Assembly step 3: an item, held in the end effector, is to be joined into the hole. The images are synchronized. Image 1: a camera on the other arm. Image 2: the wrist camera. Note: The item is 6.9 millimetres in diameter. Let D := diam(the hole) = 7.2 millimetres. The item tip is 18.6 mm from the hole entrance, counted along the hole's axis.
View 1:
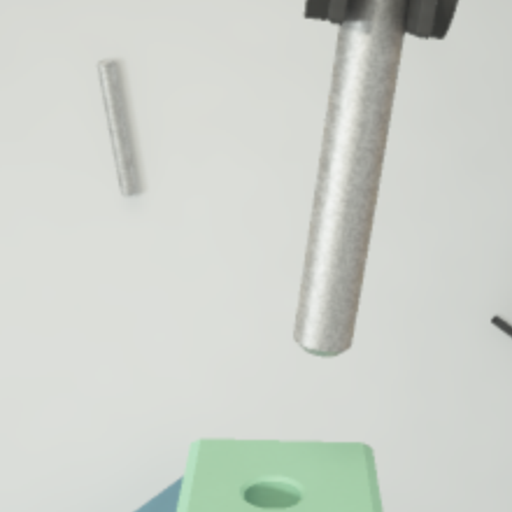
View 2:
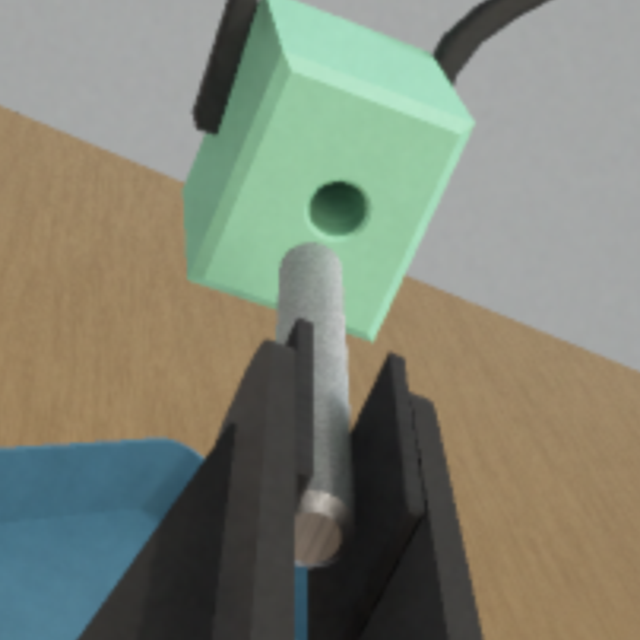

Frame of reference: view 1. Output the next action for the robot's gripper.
Tilt the item's rear end 6° to the left, pivoting on its tip. Shift the item 5.1 mm to the left and 1.3 mm toward the viewer. Then slide it straight in.
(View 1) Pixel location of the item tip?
(320,349)
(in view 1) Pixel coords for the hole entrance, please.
(272,491)
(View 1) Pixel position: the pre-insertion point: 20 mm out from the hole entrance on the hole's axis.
(276,340)
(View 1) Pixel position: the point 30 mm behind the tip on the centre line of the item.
(362,92)
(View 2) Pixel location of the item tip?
(310,268)
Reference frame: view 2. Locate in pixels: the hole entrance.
(338,210)
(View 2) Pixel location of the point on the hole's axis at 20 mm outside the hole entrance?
(359,278)
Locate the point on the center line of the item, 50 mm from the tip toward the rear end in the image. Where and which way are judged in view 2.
(310,497)
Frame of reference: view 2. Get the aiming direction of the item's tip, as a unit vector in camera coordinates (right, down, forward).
[0.00, -0.31, 0.95]
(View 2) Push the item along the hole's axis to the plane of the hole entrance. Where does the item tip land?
(295,205)
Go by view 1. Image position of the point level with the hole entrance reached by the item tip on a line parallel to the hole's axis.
(314,488)
